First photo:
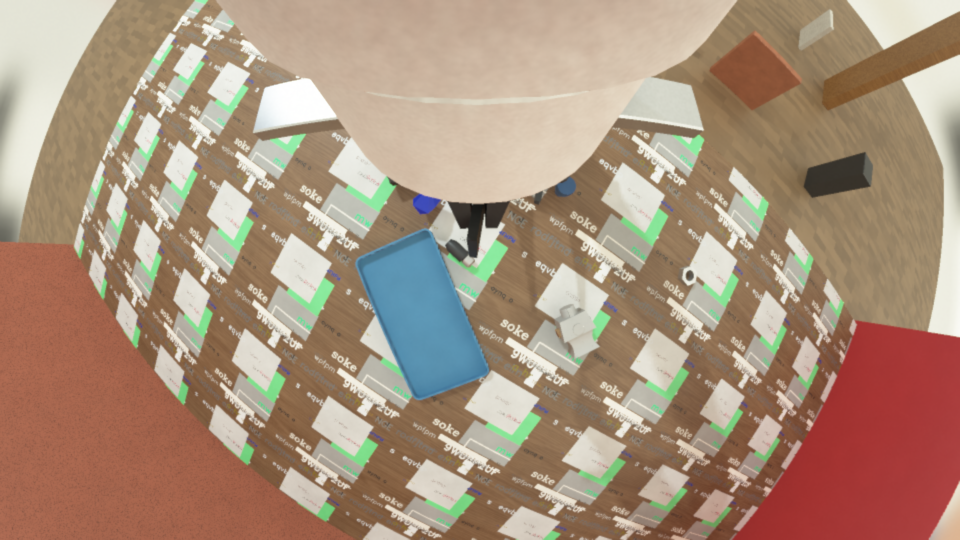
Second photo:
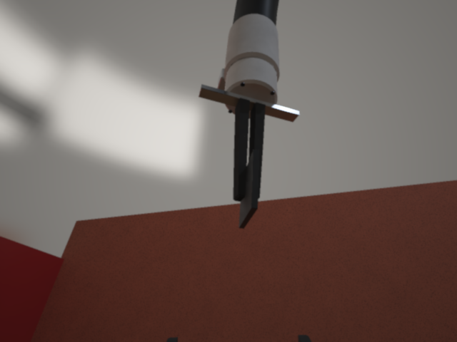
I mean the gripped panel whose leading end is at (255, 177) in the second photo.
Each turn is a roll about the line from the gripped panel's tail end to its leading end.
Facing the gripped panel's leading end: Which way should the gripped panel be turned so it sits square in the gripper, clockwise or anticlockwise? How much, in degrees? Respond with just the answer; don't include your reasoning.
0°

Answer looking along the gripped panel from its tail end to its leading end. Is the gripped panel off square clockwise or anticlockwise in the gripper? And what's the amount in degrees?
0°

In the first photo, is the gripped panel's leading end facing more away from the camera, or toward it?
away
